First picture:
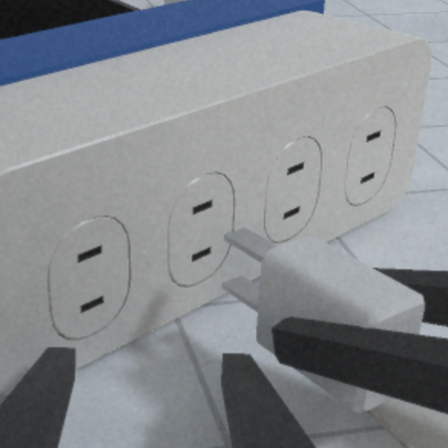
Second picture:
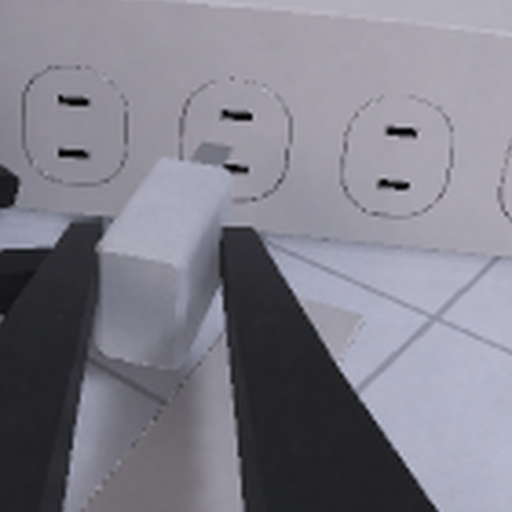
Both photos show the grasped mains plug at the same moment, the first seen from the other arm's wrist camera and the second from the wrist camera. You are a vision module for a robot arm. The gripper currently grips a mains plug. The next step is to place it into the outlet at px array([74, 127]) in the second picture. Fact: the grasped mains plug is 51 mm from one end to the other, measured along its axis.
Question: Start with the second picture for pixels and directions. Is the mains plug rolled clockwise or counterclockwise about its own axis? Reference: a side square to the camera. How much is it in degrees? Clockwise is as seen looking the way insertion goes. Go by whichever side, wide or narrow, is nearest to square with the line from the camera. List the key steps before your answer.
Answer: Across its tip, its midline runs from (200, 171) to (230, 176)
Square to the camera, that would run from (201, 166) to (228, 181)
So it's rolled about 23° counterclockwise
=> Counterclockwise, 23 degrees

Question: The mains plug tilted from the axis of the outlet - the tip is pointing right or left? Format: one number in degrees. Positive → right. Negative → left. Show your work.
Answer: Tip at (215, 174)
50 mm back along its center line: (138, 309)
If it were straight, that would be at (184, 316)
The difference has a component of 44.7 px left
At about 6.08 px/mm, that's 44.7 / 6.08 = 7.4 mm
Its tail end leans asin(7.4 / 50) = 9° that way, so its tip points right
=> 9

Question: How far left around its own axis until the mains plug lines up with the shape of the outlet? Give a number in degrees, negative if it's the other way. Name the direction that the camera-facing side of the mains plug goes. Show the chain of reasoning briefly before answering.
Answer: Across its tip, its midline runs from (200, 171) to (230, 176)
Matched to the outlet, that would run from (200, 171) to (230, 176)
So it's rolled about 0°
=> 0

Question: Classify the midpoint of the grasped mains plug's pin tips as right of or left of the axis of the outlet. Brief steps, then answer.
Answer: Tip at (215, 174), outlet at (74, 127)
Gap along the axis ≈ 12.7 mm
Pushed straight in, it lands at (221, 146)
Its miss has a component of 145.0 px right
Scale that way ≈ 4.65 px/mm
Offset = 145.0 / 4.65 = 31.2 mm
=> Right

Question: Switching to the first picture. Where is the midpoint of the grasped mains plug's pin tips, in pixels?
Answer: (232, 257)

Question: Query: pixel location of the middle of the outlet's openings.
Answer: (91, 279)

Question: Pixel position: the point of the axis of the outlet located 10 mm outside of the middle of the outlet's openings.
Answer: (121, 296)

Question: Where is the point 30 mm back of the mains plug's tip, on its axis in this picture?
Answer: (321, 312)

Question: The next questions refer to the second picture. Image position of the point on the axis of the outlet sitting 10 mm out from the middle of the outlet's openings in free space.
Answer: (63, 148)

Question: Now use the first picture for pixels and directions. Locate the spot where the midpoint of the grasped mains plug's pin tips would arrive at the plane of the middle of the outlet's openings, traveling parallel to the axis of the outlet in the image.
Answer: (193, 239)
